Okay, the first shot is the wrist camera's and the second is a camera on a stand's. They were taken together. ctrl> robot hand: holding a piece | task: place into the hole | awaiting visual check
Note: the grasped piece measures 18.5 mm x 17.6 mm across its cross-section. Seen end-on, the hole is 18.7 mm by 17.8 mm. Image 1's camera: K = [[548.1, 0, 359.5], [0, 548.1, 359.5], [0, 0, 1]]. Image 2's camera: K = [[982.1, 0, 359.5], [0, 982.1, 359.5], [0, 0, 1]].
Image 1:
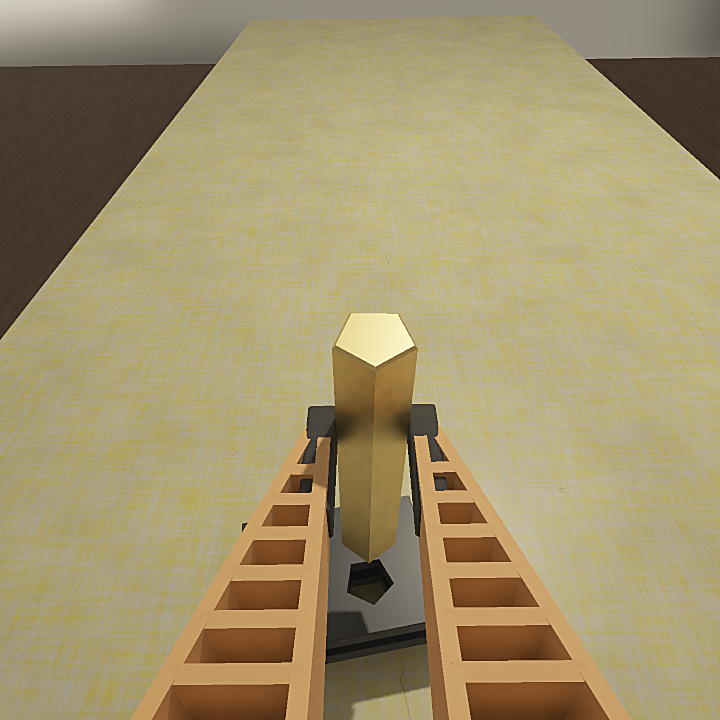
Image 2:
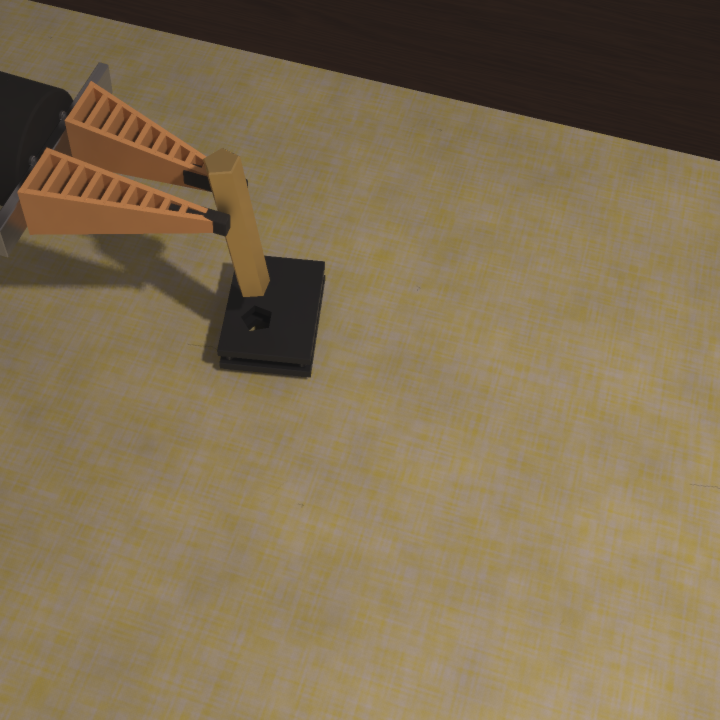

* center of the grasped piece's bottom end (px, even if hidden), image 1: (368, 536)
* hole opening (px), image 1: (368, 580)
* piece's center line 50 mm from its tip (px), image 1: (370, 459)
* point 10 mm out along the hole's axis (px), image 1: (368, 567)
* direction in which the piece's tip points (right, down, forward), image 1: [0.00, 0.68, 0.74]
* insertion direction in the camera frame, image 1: [0.02, 0.74, 0.67]
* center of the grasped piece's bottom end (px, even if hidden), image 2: (253, 286)
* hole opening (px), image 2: (257, 318)
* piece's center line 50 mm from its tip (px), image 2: (238, 228)
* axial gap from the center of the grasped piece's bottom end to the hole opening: 32.1 mm
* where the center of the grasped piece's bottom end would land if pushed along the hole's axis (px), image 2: (257, 318)
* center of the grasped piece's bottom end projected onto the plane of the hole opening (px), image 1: (368, 580)
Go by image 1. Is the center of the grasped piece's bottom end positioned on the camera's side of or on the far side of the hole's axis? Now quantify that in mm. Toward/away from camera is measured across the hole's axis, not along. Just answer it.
far side, 0.1 mm
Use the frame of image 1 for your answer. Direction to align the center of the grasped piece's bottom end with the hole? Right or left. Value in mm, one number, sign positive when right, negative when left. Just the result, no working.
0.0
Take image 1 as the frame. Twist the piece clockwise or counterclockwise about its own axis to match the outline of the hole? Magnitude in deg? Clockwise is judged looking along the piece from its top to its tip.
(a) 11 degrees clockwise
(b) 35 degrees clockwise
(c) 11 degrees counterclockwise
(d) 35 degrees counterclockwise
c
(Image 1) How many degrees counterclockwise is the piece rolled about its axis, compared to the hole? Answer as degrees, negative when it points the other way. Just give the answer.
-11
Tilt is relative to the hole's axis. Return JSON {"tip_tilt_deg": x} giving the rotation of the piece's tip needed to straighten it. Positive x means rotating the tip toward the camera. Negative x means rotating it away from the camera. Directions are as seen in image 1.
{"tip_tilt_deg": 6}
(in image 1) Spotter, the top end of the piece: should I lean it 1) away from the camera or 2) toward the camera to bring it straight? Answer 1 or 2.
1
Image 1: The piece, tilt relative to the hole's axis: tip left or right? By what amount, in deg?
left, 1 degree
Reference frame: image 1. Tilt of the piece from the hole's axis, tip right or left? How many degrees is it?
left, 1 degree
